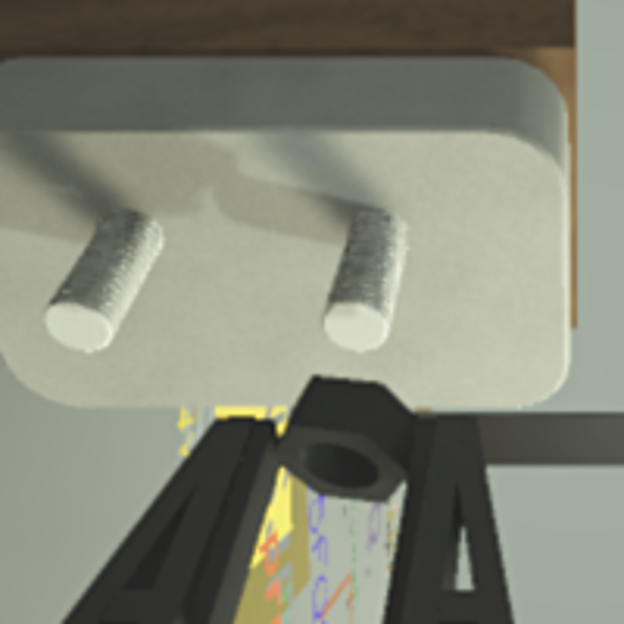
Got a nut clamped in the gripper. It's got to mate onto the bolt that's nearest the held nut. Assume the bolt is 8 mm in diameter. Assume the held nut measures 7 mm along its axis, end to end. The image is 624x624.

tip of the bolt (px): (354, 327)
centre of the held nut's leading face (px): (359, 414)
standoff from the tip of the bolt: 15.0 mm
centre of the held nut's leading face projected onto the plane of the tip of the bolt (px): (380, 323)
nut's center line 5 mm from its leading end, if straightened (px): (351, 448)

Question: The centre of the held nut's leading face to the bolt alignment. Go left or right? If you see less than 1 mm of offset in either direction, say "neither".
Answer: left

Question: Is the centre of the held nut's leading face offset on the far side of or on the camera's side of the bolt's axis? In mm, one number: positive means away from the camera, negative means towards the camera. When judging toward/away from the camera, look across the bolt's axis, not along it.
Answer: -1.5

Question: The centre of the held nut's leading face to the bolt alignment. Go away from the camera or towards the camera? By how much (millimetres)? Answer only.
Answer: away, 1.5 mm

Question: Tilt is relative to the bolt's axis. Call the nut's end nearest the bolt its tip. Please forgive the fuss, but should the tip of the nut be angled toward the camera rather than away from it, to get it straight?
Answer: No

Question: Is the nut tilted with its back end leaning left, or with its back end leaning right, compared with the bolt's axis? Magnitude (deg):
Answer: left, 5 deg

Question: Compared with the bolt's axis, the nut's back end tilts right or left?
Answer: left
